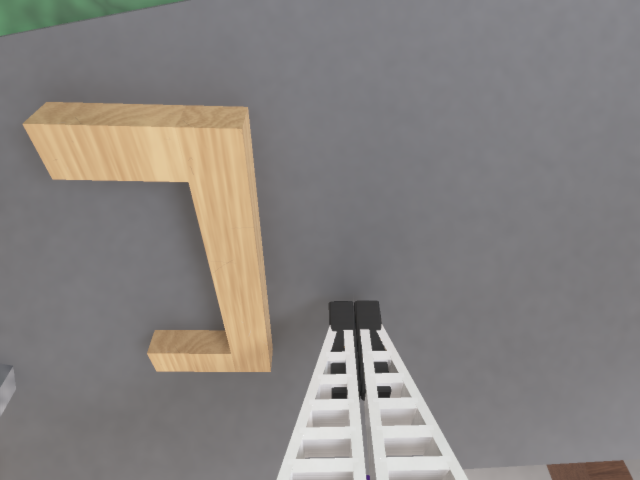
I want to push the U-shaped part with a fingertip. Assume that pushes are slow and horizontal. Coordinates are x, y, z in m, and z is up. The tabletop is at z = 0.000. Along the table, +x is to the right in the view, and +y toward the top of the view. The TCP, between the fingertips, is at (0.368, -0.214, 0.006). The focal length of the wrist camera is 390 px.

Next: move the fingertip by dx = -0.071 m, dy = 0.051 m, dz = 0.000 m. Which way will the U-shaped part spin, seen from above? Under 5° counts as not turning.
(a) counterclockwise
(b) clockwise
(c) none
a

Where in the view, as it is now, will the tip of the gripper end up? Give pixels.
(105, 195)

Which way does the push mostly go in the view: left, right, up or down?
left

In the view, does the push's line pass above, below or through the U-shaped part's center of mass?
Above it
